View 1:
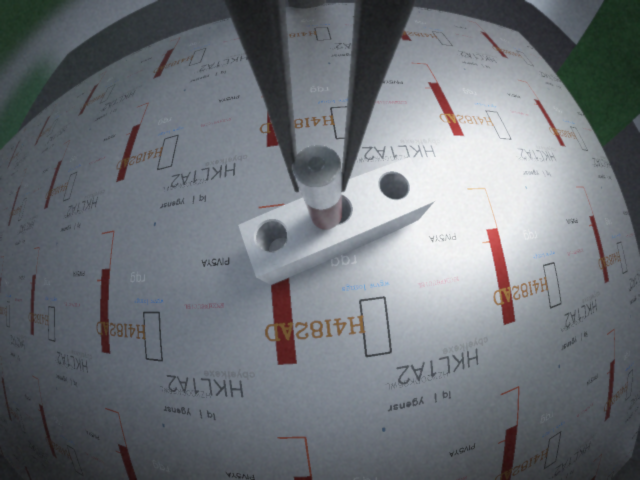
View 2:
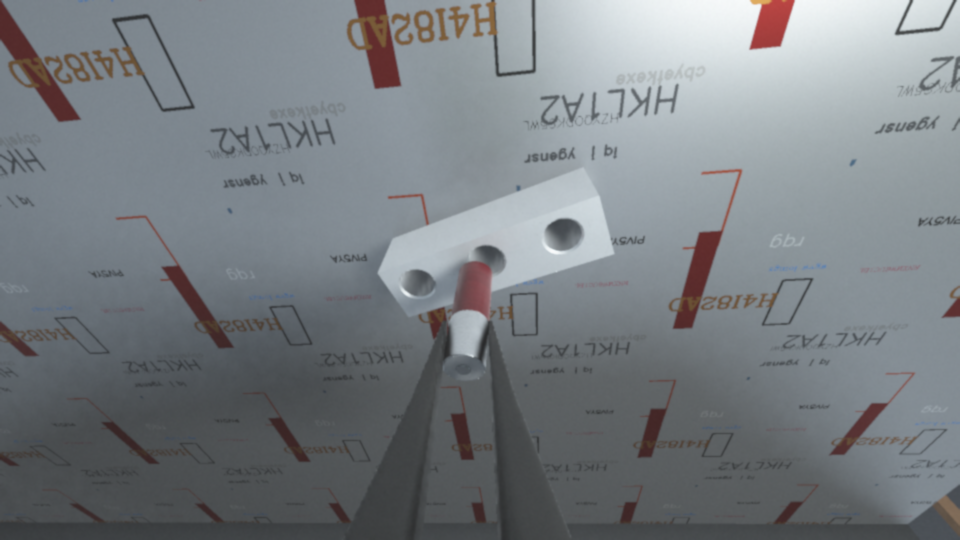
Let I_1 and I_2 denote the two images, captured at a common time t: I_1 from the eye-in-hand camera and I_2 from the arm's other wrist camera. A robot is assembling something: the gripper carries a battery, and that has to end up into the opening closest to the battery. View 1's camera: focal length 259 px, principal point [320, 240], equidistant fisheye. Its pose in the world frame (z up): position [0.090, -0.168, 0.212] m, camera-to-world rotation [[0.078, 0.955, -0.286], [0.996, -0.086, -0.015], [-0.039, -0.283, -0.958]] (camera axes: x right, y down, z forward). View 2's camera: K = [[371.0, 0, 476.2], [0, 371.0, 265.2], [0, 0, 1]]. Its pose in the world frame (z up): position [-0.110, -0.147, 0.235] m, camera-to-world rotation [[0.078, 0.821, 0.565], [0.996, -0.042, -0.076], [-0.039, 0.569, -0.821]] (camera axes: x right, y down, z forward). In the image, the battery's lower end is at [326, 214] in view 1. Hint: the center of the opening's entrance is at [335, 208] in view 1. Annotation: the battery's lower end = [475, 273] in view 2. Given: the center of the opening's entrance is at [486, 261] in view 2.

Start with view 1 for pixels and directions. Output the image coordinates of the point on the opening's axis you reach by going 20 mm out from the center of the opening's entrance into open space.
[335, 196]
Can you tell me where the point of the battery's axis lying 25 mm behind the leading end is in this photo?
[323, 201]
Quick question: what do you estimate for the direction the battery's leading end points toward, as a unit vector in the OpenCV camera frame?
[0.08, 0.22, 0.97]
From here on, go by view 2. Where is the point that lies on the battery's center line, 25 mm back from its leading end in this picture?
[472, 302]
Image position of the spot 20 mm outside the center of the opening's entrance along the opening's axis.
[485, 281]
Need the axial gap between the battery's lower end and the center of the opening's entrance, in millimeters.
4.5
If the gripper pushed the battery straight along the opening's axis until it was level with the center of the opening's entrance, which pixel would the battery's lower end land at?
[476, 269]
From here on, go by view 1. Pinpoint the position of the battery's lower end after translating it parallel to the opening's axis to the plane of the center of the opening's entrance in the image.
[326, 217]
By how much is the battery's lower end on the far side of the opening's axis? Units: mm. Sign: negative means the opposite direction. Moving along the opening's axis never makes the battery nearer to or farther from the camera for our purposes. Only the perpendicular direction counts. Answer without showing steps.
-6.4
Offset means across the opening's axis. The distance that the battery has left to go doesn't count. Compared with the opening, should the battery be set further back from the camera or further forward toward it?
Further back
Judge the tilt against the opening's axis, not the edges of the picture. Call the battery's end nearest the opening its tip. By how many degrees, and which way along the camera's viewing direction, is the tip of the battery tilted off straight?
4° away from the camera
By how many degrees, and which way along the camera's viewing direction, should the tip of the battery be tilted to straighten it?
4° toward the camera
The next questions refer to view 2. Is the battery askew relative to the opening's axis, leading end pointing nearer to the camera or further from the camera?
Nearer
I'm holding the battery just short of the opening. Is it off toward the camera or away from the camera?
It's off away from the camera.
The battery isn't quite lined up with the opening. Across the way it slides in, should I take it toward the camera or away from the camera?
toward
